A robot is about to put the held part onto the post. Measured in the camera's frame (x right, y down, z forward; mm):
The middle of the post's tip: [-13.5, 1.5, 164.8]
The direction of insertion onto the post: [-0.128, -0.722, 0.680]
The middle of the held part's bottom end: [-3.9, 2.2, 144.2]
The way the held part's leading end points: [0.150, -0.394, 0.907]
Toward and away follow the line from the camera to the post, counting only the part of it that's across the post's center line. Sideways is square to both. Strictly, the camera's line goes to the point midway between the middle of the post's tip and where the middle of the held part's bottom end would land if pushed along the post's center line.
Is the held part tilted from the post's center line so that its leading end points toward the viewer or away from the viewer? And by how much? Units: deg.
24 degrees away
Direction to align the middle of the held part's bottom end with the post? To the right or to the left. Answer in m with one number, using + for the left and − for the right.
0.0083
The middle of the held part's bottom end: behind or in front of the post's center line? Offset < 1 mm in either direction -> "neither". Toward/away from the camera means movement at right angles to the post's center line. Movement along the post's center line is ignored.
In front
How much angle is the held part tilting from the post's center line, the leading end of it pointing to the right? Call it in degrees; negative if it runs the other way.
14
